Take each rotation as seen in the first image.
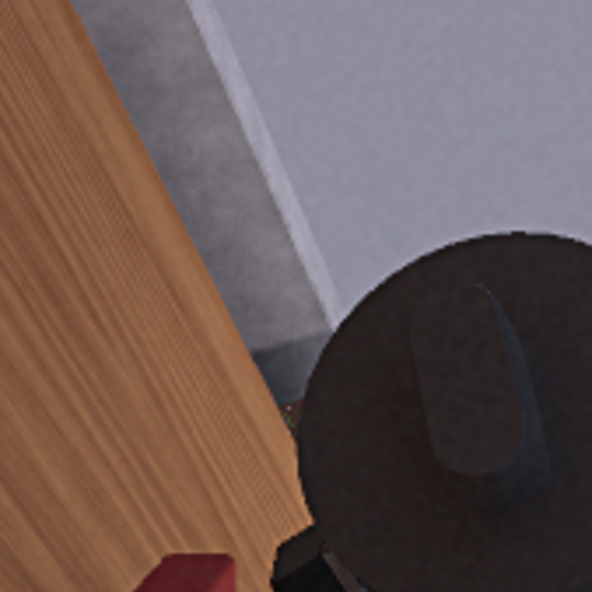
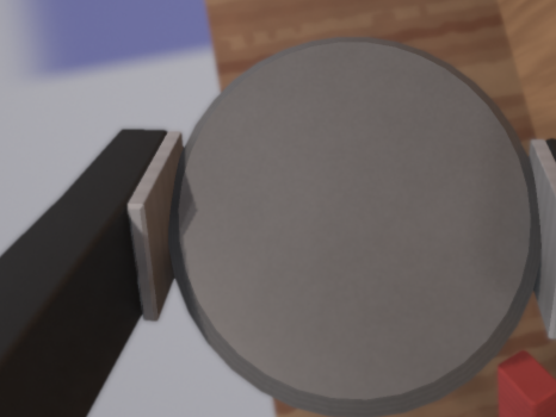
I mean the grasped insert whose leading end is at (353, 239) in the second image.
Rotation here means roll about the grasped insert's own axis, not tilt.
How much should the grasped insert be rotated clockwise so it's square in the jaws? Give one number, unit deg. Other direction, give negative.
-15
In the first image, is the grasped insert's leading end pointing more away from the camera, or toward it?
Toward
